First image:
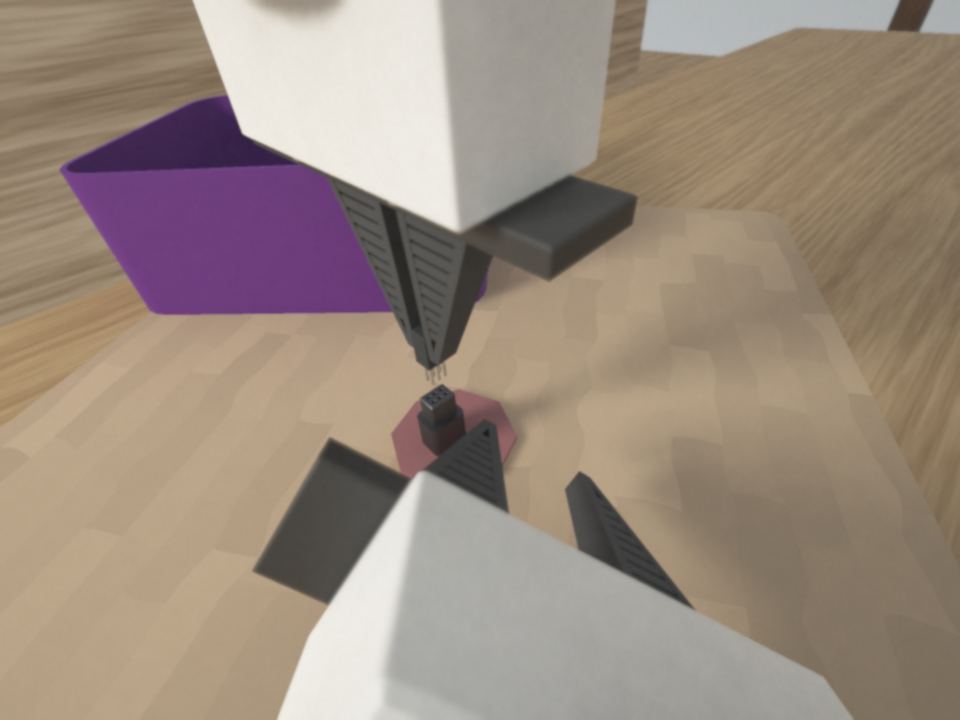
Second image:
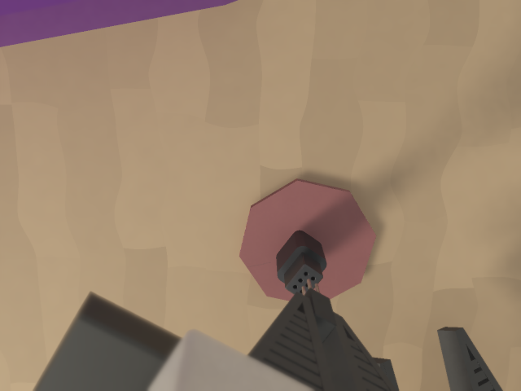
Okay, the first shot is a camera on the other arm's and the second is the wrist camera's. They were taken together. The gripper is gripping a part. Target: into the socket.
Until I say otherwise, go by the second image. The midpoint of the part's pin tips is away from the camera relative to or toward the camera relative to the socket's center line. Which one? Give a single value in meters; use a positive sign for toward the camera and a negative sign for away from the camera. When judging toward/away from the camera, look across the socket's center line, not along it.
0.0013
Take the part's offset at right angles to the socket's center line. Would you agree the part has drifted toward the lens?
Yes
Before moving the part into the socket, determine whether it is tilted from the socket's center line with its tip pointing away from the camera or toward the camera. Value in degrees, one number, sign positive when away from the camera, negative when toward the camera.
-1.7
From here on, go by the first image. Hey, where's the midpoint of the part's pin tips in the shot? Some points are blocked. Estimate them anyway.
(436,377)
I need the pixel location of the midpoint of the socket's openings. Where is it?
(437,395)
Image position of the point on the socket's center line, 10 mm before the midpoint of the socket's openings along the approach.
(433,372)
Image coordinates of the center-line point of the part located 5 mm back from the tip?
(434,366)
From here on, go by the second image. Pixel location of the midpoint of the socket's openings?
(304,283)
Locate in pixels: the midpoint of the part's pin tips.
(307,289)
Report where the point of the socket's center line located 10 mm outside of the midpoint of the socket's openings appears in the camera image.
(307,300)
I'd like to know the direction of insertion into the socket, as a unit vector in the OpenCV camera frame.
[0.02, -0.30, 0.95]
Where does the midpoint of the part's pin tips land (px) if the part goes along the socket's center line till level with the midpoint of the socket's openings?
(305,278)
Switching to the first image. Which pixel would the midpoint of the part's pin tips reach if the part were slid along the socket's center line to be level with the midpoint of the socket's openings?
(439,392)
